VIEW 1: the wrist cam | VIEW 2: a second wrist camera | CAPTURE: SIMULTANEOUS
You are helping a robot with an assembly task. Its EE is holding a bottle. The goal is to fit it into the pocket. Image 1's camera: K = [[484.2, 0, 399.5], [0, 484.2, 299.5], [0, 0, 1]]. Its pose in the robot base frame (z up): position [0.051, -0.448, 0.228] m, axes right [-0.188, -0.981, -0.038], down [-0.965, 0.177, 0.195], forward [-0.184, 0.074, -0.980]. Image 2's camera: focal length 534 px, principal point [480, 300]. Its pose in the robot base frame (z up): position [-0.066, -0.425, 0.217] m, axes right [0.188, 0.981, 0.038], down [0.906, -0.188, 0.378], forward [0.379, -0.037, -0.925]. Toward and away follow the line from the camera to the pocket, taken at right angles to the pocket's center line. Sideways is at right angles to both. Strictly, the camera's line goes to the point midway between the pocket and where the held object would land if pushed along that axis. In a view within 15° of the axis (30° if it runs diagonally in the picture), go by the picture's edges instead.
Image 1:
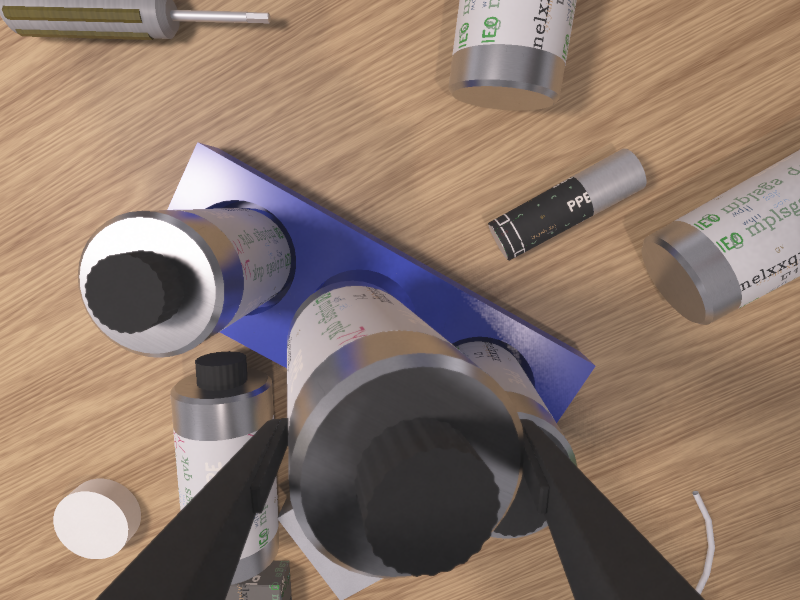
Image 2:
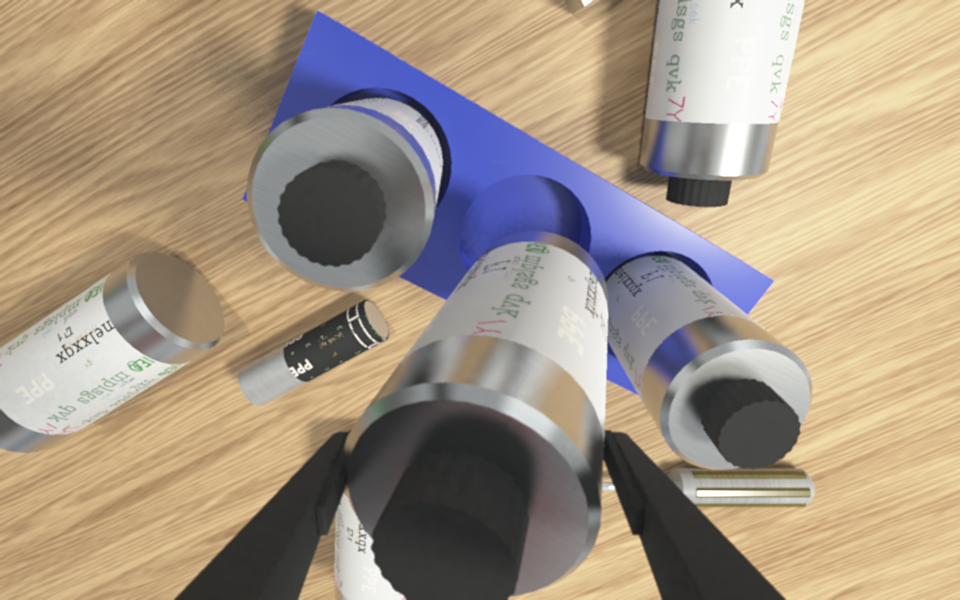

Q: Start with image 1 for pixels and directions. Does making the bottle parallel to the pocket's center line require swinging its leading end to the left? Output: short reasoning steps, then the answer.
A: Leading end at [350, 341]
50 mm back along its center line: [372, 387]
If it were straight, that would be at [325, 390]
The difference has a component of 41.2 px to the right
At about 3.53 px/mm, that's 41.2 / 3.53 = 11.7 mm
Its back end leans asin(11.7 / 50) = 14° that way, so its leading end points to the left
Answer: No

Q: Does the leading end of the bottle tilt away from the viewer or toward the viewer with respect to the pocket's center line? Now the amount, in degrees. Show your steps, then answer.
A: Leading end at [350, 341]
50 mm back along its center line: [372, 387]
If it were straight, that would be at [325, 390]
The difference has a component of 20.5 px toward the viewer
At about 3.32 px/mm, that's 20.5 / 3.32 = 6.2 mm
Its back end leans asin(6.2 / 50) = 7° that way, so its leading end points away from the viewer
Answer: Away, 7°

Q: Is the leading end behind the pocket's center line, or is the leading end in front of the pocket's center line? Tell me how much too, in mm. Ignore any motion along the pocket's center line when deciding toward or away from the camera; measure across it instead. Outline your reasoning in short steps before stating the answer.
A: Image 1: leading end at [350, 341], pocket at [360, 326]
Image 2: leading end at [536, 297], pocket at [525, 241]
Let g be the gap along the axis, d the offset away from image 1's camera, and s the offset to the right in image 1
s ≈ -1.3 mm
In image 1 it looks 6.8 mm out along the axis: 0.27 g + 0.96 d + 0.01 s = 6.8
In image 2 it looks 18.7 mm out along the axis: 0.3 g - 0.62 d - 0.73 s = 18.7
Solving: g = 46.7 mm, d = -6.0 mm
Answer: In front, 6.0 mm
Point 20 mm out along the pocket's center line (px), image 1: [355, 337]
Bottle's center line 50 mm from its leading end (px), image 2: [510, 370]
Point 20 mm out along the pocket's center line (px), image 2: [531, 256]
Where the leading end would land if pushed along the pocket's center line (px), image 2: [521, 255]
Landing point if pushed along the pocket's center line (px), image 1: [363, 313]
